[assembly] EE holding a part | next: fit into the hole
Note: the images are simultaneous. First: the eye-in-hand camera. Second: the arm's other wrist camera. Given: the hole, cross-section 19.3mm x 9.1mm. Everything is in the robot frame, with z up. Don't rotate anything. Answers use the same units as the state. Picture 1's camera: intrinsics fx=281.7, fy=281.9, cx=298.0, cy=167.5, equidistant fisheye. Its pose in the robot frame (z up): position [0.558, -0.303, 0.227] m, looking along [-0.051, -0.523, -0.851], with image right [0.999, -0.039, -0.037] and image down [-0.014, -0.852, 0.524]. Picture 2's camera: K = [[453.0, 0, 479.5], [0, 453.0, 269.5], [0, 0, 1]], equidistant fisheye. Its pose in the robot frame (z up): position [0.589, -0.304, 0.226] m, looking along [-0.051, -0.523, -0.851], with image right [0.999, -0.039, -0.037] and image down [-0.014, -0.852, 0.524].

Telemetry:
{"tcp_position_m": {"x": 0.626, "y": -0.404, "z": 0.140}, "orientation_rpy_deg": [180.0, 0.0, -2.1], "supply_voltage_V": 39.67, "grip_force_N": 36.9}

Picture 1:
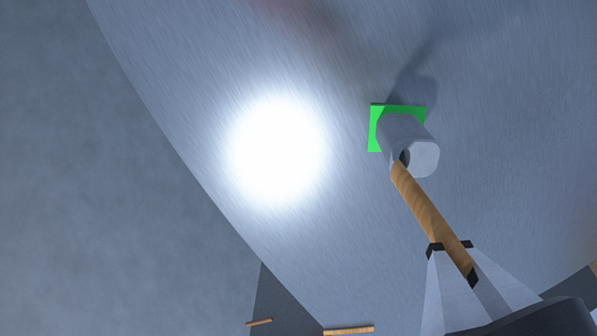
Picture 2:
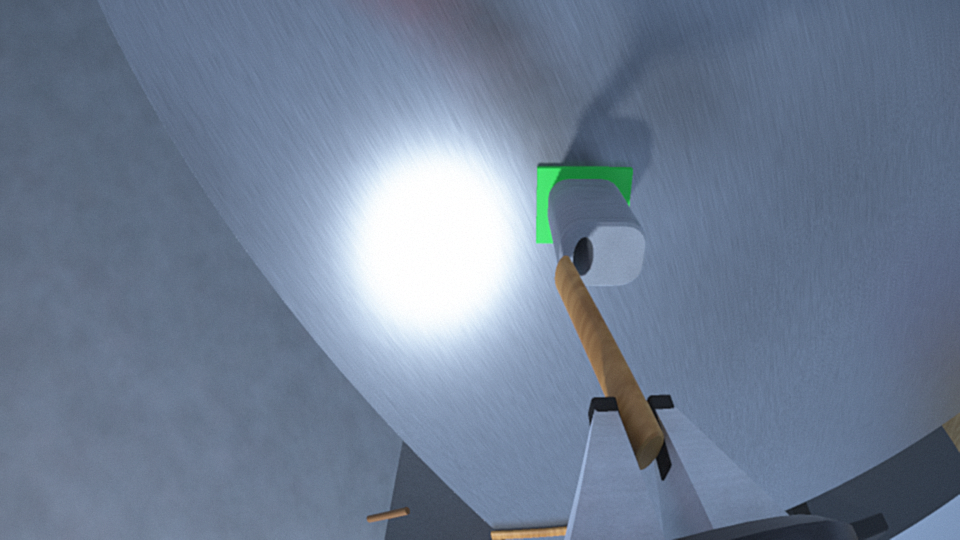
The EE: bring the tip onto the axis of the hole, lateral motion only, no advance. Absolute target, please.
{"x": 0.637, "y": -0.404, "z": 0.140}
